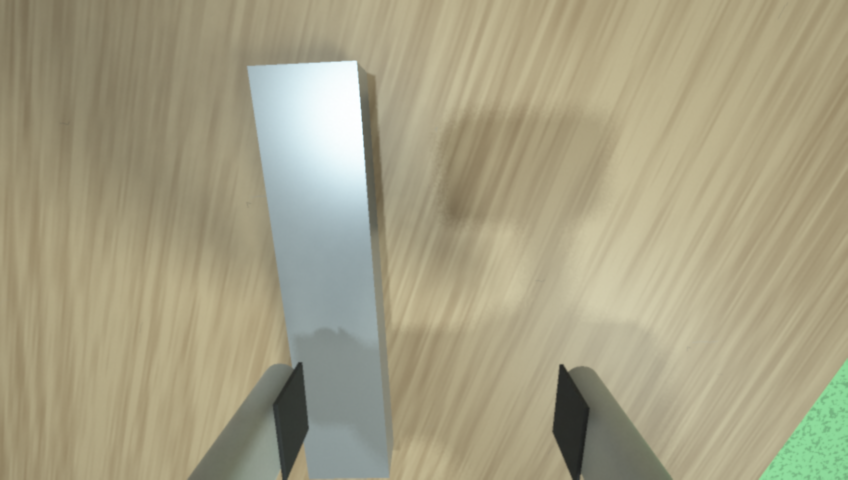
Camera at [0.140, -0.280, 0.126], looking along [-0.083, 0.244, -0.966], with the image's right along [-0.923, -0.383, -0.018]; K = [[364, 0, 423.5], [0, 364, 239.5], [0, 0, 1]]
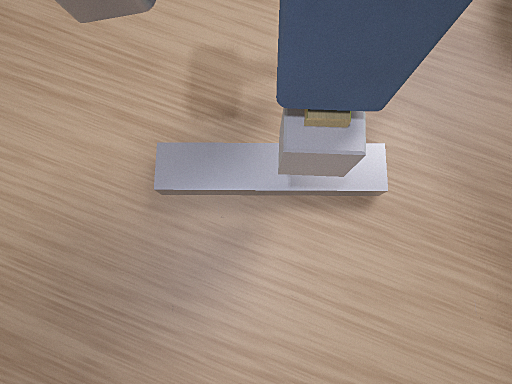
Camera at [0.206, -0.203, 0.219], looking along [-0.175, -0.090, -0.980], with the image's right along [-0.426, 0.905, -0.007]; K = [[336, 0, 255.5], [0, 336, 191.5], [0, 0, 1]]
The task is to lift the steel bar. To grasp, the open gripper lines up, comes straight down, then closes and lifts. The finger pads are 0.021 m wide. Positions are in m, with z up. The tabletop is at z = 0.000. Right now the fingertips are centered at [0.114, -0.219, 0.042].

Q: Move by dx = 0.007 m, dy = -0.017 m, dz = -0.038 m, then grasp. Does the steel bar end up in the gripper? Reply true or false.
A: false

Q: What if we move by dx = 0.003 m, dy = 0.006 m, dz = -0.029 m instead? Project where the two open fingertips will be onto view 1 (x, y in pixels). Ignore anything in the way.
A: [320, 350] and [511, 351]

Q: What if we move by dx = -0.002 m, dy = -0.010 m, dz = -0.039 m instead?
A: [355, 305] and [539, 306]
